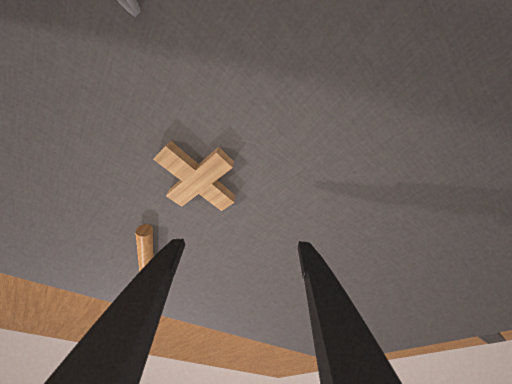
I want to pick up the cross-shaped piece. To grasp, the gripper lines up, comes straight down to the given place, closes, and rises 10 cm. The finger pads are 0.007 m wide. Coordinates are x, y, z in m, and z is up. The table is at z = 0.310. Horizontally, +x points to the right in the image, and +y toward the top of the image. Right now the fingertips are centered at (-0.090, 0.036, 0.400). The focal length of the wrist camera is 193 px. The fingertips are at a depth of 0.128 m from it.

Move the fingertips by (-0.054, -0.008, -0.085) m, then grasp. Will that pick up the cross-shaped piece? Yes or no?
Yes
